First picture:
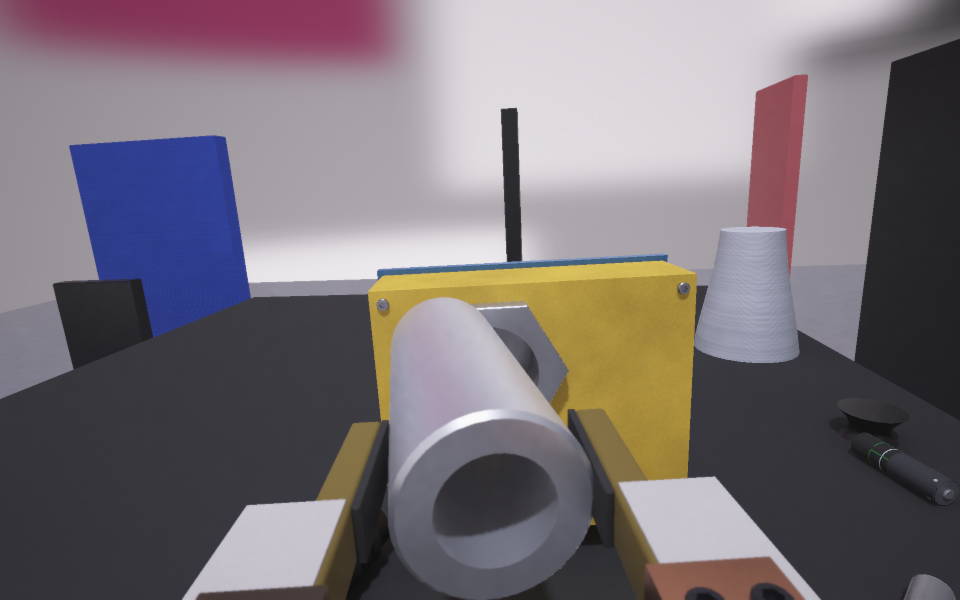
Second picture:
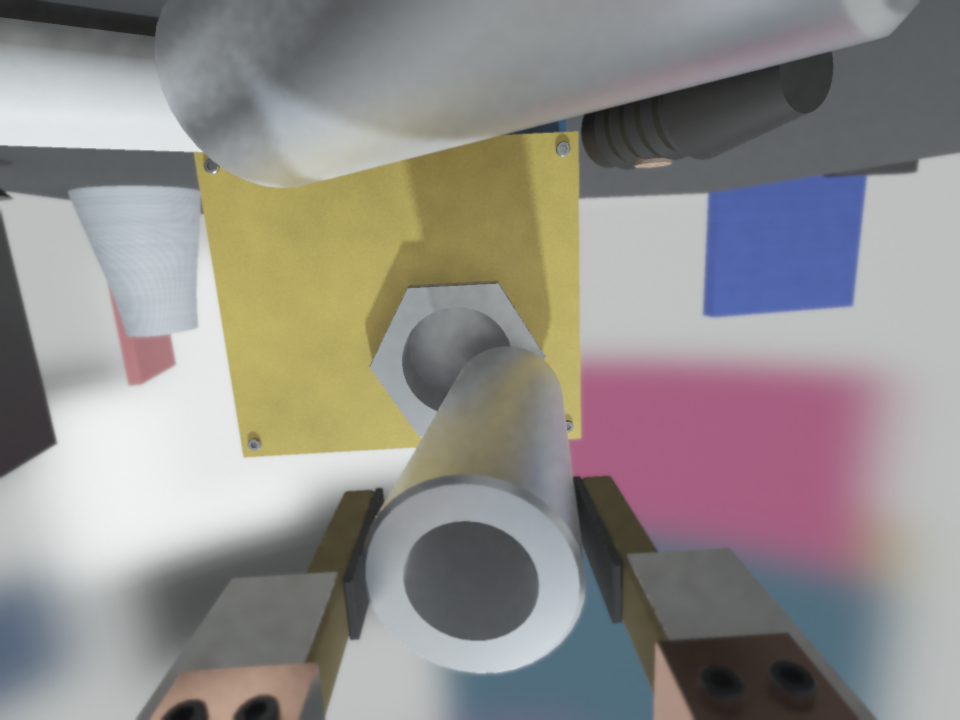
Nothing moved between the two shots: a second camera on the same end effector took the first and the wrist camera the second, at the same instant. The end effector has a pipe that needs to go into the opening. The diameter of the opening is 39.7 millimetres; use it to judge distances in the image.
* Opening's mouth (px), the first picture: (488, 375)
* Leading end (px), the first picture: (443, 347)
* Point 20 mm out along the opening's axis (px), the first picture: (491, 396)
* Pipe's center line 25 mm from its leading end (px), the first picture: (450, 370)
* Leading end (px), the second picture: (507, 400)
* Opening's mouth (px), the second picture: (457, 362)
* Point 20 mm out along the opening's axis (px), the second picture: (456, 376)
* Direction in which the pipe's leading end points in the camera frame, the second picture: [0.11, -0.24, 0.97]
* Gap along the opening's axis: 4 mm
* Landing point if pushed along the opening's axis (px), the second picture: (506, 396)
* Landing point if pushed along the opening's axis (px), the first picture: (443, 344)

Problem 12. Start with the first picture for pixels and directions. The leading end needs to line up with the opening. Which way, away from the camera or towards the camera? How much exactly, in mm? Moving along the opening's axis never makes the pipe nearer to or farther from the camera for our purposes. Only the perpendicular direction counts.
13 mm away

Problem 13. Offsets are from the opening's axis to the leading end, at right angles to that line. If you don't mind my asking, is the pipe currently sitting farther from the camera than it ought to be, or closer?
closer

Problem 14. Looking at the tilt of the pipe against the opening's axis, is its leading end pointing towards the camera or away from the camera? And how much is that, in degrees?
1° away
